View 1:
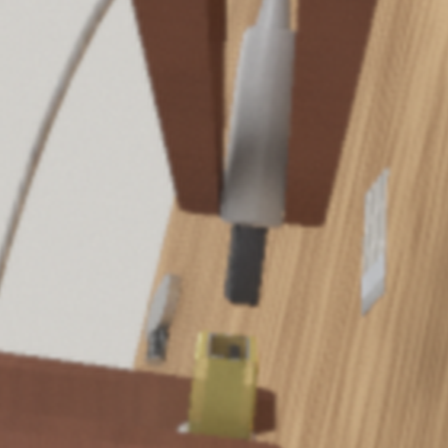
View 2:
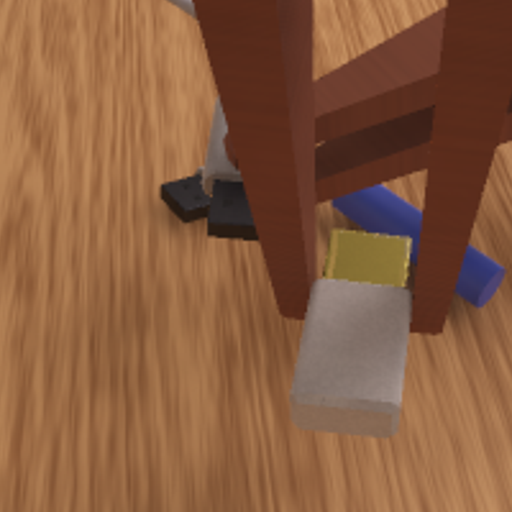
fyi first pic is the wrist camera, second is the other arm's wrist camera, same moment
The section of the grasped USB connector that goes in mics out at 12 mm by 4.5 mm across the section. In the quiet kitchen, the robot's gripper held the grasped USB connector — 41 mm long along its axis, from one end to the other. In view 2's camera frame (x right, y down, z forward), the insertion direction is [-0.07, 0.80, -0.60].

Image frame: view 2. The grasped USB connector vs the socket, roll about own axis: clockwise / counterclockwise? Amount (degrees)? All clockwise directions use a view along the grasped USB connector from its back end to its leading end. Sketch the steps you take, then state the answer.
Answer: Across its leading end, its midline runs from [207, 229] to [269, 235]
Matched to the socket, that would run from [207, 231] to [269, 233]
So it's rolled about 5° counterclockwise
=> 5° counterclockwise
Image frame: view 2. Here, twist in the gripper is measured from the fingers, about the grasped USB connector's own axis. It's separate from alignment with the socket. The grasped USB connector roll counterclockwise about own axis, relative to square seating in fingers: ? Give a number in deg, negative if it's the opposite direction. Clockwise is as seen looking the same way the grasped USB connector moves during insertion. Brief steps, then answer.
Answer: Across its leading end, its midline runs from [207, 229] to [269, 235]
Square in the fingers, that would run from [207, 233] to [269, 232]
So it's rolled about 9° counterclockwise
=> 9
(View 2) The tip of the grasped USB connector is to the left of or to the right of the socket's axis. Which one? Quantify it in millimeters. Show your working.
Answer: Leading end at [238, 232], socket at [371, 245]
Gap along the axis ≈ 0.8 mm
Pushed straight in, it lands at [237, 235]
Its miss has a component of 132.5 px left
Scale that way ≈ 5.18 px/mm
Offset = 132.5 / 5.18 = 25.6 mm
=> 25.6 mm left
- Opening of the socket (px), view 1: [228, 346]
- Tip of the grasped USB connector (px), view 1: [240, 301]
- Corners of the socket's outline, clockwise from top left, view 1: [210, 334], [245, 337], [246, 360], [208, 356]
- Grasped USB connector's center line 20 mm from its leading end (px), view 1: [256, 172]
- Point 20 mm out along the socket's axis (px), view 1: [245, 196]
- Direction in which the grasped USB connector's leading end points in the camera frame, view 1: [-0.12, 0.99, 0.02]
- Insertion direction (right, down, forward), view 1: [-0.13, 0.98, 0.12]
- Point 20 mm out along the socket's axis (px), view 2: [382, 174]
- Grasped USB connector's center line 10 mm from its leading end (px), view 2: [243, 196]
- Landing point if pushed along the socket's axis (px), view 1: [239, 306]
